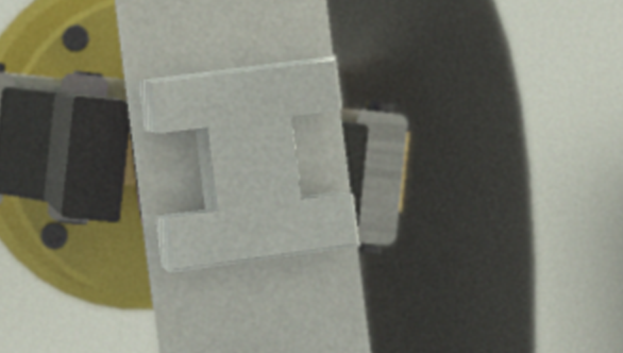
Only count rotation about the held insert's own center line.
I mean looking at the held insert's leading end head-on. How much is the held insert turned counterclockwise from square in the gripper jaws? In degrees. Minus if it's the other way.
13
